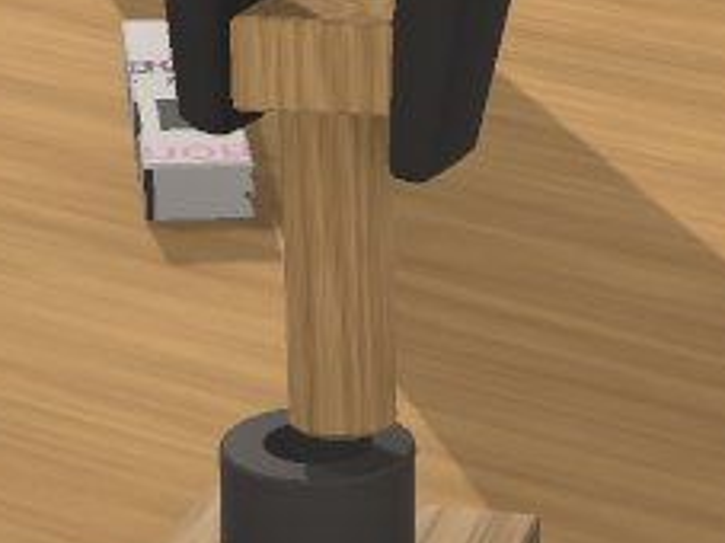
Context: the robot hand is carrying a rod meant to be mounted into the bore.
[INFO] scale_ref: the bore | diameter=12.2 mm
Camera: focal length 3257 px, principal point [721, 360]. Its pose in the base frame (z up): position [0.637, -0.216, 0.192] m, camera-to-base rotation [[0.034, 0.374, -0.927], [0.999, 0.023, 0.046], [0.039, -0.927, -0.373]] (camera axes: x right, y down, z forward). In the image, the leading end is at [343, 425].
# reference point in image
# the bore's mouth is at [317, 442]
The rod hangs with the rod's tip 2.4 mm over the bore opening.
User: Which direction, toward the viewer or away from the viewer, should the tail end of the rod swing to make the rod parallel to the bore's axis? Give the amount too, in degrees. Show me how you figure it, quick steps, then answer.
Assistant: If it were straight, the rod would be seen about 67° from end-on
It's seen about 72° from end-on
Its tail end leans 72 - 67 = 5° away from the viewer, so its leading end points toward the viewer
Answer: 5° toward

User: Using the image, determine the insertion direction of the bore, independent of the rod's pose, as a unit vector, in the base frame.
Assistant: [0.00, 0.00, -1.00]

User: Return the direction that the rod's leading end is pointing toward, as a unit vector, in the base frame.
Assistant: [0.10, 0.03, -1.00]

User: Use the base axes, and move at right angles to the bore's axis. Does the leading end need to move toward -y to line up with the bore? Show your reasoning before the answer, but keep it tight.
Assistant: Move to the right ≈ -2.8 mm, along [-0.08, 1.00, 0.00]
Move away from the viewer ≈ 1.0 mm, along [-1.00, -0.08, 0.00]
y: -2.8 × 1.0 + 1.0 × -0.08 = -2.9 mm
Answer: Yes

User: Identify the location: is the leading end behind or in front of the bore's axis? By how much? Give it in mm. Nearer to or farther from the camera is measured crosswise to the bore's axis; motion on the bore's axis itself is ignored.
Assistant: 1.0 mm in front

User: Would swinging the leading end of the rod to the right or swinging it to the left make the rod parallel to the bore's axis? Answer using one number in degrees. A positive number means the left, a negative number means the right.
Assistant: 1
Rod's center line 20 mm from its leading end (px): [338, 249]
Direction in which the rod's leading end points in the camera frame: [-0.01, 0.96, 0.28]
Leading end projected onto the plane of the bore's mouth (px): [343, 445]
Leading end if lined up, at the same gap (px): [317, 421]
